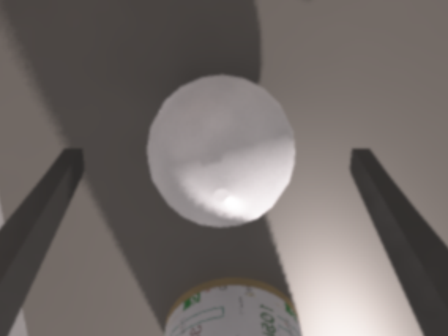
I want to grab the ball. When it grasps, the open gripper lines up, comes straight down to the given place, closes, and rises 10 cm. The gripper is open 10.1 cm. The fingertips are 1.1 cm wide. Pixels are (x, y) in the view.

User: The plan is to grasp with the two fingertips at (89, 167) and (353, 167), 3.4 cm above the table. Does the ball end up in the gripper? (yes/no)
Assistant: yes
